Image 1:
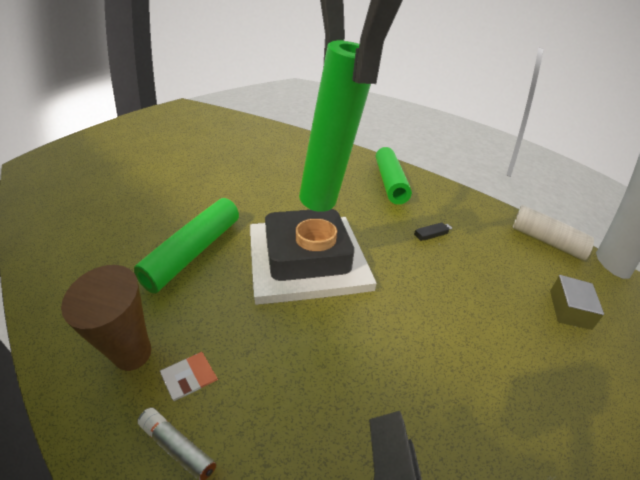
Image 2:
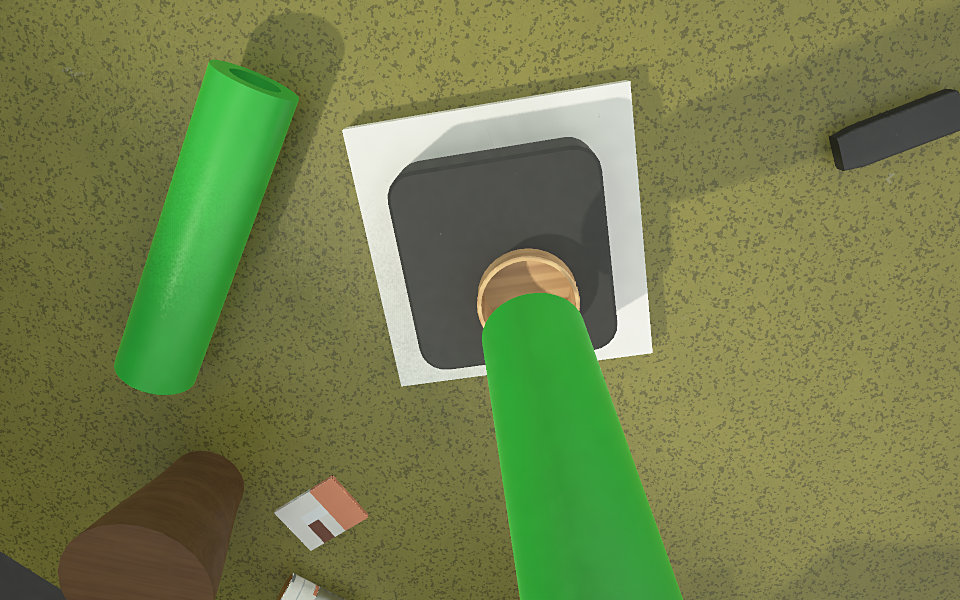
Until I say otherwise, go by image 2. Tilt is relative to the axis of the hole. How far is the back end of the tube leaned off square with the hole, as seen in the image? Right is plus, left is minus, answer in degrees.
5.1°

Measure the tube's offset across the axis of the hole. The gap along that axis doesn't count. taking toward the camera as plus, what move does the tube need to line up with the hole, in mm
-2.1 mm

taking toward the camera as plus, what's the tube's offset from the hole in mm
+2.1 mm

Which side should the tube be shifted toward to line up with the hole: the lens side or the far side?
the far side

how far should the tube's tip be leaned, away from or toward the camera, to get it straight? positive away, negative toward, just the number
+15.5°

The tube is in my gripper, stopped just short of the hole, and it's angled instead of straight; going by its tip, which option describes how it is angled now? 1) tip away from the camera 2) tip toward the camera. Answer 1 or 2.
2
